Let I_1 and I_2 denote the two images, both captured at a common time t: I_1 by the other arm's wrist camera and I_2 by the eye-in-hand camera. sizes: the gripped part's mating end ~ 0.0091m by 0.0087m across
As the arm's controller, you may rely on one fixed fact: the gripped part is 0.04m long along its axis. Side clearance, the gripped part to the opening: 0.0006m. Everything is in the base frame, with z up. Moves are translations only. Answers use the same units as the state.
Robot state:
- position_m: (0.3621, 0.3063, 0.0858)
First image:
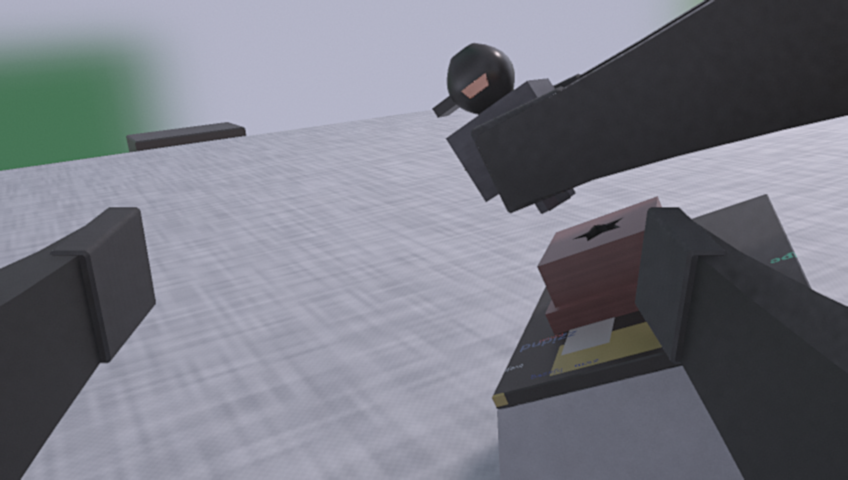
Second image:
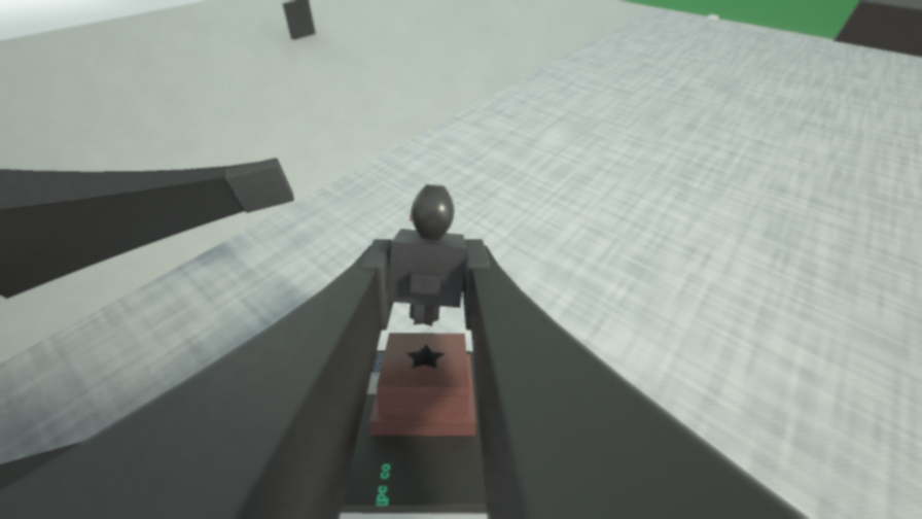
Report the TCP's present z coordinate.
0.0858
